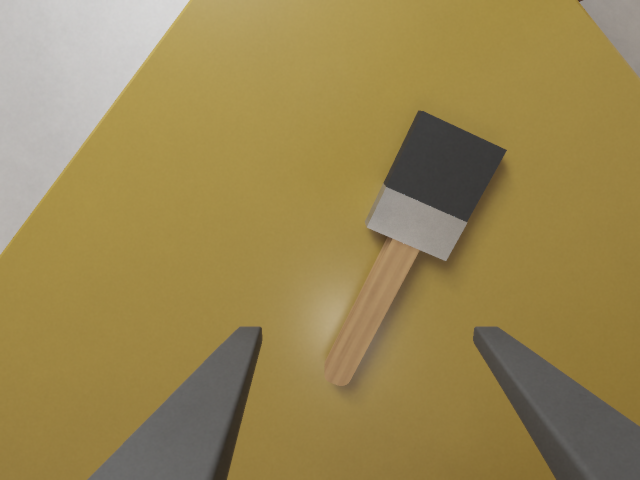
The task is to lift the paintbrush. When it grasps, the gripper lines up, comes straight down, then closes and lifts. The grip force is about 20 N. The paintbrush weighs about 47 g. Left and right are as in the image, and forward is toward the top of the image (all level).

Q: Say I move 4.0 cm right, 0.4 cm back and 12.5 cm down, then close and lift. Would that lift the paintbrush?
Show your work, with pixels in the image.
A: Open fingertips: (358, 233) and (469, 232)
Their height above the table: 0.8 cm
Way in: clear.
The fingers overlap it by 0.5 cm from their tips.
Width at the pads: 4.2 cm
Once gripped, the pads press on it about 25° from head-on.
Weight: about 47 g
Center of mass: (406, 237), 0.5 cm horizontally from the middle of where it's gripped
The pads can hold that.
Answer: Yes.
